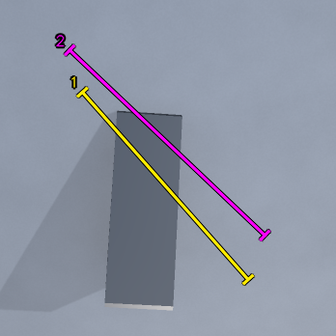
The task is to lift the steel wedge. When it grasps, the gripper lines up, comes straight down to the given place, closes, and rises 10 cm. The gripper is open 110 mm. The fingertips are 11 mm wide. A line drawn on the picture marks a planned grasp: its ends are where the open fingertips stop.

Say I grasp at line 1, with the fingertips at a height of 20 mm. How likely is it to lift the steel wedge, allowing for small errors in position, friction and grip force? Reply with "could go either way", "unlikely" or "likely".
unlikely
